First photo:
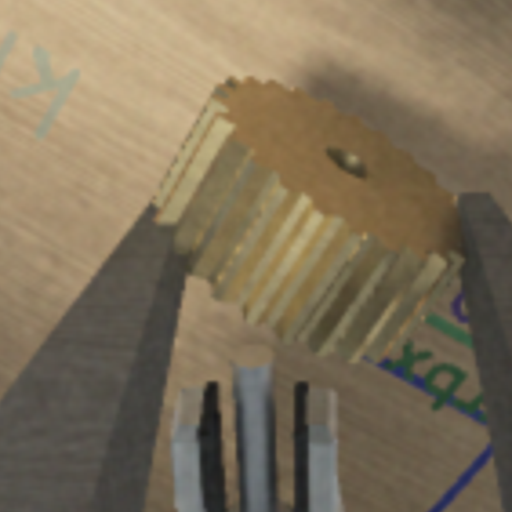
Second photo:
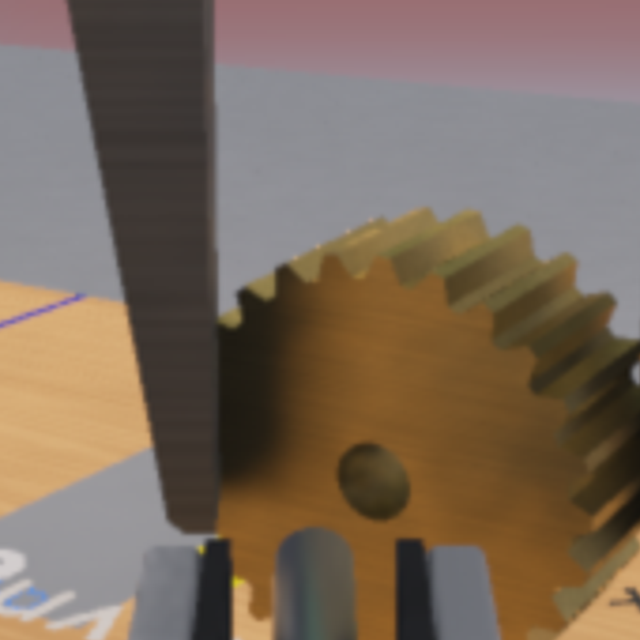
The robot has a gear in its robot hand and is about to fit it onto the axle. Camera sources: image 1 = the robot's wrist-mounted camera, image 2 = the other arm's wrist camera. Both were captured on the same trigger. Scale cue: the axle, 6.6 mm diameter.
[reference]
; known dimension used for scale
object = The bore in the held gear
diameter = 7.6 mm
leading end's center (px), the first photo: (285, 261)
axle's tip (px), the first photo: (252, 355)
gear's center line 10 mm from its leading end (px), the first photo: (319, 208)
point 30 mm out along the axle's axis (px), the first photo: (245, 177)
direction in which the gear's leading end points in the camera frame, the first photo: [-0.50, 0.78, 0.38]
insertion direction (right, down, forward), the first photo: [0.00, 0.90, 0.44]
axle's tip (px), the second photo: (314, 563)
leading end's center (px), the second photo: (373, 482)
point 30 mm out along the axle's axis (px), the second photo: (314, 427)
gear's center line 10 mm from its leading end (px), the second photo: (424, 446)
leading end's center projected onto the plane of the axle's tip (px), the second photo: (378, 562)
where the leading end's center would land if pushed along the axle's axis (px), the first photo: (287, 356)

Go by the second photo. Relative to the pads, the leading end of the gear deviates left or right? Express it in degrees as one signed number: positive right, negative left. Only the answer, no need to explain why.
-30

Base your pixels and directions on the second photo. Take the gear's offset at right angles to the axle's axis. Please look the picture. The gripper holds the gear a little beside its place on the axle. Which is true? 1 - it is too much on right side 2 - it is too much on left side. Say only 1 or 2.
1

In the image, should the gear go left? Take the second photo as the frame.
Yes

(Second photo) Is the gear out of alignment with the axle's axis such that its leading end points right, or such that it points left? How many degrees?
30 deg left

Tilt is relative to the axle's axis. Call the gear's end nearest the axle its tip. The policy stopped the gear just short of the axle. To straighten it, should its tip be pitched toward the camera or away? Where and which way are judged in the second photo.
Its tip should be pitched away from the camera.

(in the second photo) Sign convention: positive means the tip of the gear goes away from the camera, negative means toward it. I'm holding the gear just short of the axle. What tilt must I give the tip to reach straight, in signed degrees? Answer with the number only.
2
